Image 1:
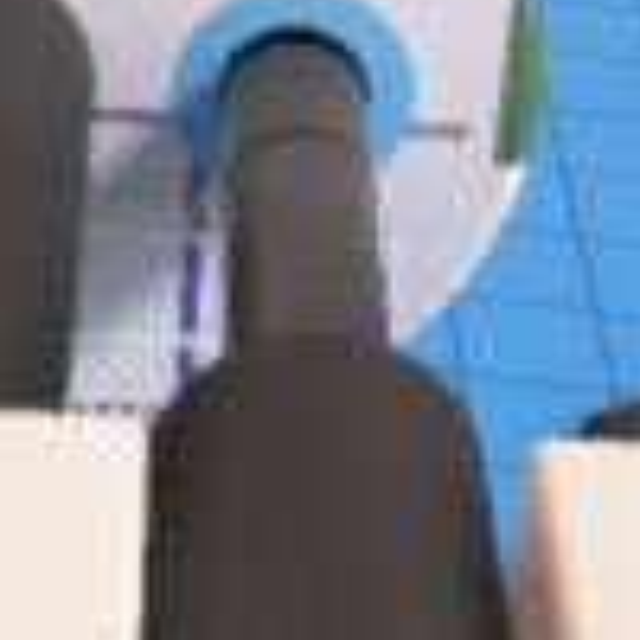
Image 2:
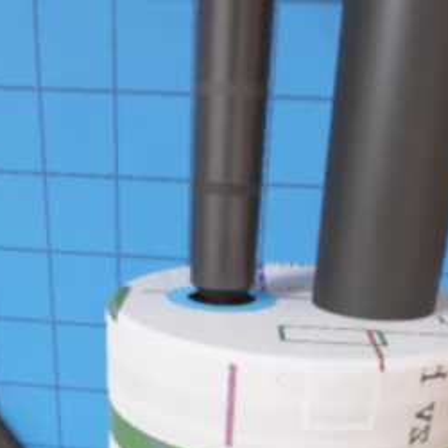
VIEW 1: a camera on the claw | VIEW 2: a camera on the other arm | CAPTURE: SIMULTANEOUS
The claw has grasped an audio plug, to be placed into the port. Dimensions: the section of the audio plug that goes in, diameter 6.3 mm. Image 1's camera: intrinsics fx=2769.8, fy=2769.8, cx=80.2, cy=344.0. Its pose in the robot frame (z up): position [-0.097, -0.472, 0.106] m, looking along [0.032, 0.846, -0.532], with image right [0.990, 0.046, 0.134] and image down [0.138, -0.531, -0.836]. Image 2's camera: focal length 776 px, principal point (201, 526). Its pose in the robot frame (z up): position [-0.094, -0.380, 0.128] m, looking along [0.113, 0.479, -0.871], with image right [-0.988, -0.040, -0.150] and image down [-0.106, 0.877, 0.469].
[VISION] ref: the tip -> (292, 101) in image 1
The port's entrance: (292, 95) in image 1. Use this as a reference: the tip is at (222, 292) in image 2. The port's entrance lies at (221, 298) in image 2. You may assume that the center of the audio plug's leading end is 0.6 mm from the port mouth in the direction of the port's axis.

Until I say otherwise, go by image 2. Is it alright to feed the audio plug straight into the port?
Yes. It's lined up and straight, so guide it straight in.

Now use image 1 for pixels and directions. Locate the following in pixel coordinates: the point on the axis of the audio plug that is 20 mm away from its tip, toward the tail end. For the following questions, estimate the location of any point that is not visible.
(305, 332)

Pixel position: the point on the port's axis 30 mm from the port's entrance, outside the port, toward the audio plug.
(312, 470)

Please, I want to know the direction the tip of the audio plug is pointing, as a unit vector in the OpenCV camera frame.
[0.04, -0.51, 0.86]

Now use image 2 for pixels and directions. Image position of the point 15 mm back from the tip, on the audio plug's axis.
(230, 115)

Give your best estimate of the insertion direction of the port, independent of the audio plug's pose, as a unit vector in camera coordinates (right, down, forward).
[-0.04, 0.86, 0.50]

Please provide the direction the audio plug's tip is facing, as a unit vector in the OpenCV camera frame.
[-0.04, 0.86, 0.50]

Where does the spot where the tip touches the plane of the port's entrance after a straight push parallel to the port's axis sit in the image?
(221, 298)

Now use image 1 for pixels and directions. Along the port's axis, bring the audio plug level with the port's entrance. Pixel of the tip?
(292, 95)

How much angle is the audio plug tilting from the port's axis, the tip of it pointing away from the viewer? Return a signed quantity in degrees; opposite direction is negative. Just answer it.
0
